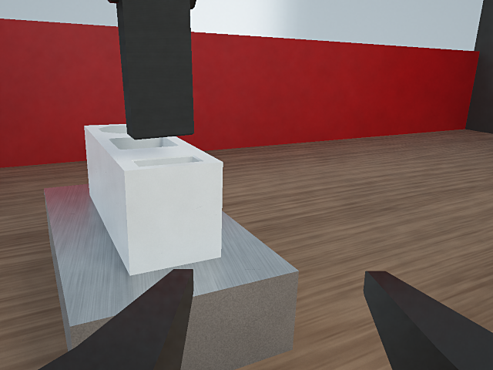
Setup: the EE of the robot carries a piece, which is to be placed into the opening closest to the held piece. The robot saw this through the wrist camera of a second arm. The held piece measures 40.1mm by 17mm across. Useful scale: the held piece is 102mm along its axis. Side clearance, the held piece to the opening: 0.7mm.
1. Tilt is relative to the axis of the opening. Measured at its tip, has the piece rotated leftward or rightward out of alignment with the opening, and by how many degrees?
Rightward, 2°
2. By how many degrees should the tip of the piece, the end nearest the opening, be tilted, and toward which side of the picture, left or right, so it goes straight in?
2° to the left
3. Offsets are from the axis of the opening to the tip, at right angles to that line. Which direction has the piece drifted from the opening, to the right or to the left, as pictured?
It has drifted to the left.
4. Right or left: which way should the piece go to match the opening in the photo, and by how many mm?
Right, 4.1 mm
